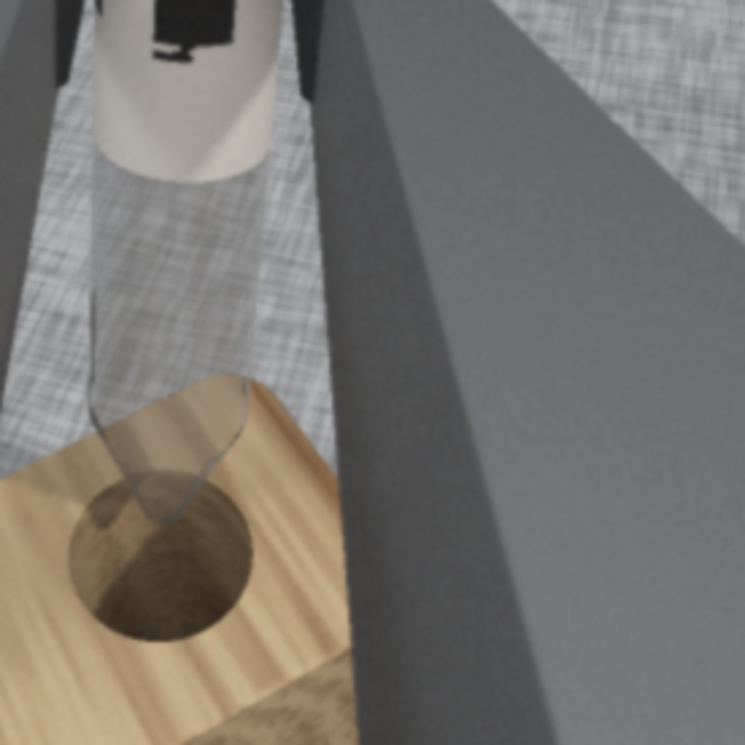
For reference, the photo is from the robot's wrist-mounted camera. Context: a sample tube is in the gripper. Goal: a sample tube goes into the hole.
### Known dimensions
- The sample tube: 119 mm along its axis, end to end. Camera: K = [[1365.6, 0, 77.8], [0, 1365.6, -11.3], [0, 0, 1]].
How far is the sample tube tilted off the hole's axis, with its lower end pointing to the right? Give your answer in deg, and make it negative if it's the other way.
-9
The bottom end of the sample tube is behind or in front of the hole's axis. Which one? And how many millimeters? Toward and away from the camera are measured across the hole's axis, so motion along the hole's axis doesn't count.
behind, 5 mm
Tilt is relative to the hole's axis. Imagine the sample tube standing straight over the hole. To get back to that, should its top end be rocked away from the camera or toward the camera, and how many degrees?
Toward the camera, 10 degrees.
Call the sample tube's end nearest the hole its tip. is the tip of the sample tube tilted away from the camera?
no
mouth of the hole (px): (160, 551)
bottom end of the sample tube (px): (161, 509)
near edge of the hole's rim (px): (174, 641)
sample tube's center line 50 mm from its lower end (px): (178, 197)
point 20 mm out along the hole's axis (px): (145, 462)
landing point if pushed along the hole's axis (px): (163, 519)
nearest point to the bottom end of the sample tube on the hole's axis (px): (158, 541)
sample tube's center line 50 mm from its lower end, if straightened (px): (121, 254)
